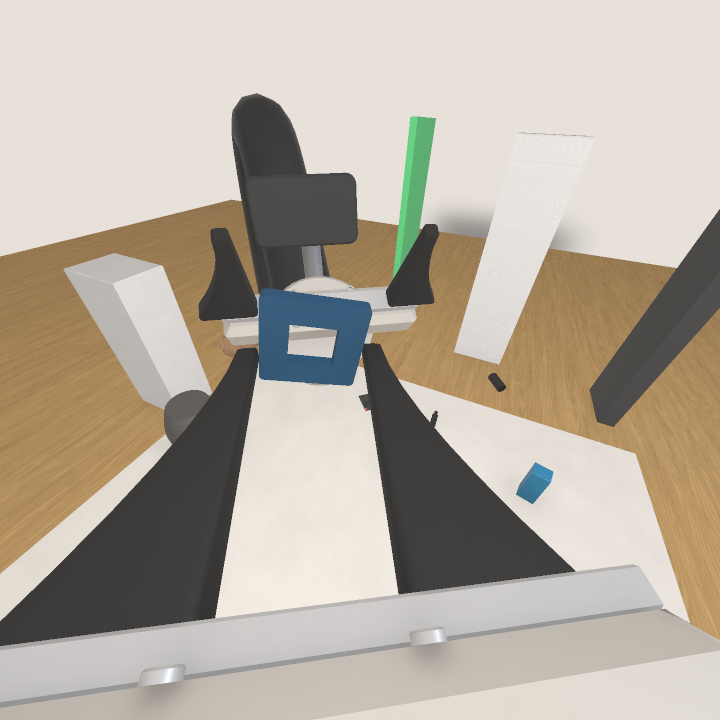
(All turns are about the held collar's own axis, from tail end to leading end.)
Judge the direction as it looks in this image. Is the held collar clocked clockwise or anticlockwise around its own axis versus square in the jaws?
Clockwise

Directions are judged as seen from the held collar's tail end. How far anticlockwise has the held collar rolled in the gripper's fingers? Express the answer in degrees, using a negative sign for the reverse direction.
-10

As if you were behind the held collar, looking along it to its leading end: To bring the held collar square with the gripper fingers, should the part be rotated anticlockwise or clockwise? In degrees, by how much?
10° anticlockwise

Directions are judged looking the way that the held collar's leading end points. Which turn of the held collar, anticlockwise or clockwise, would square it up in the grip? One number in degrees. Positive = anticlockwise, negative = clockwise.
10
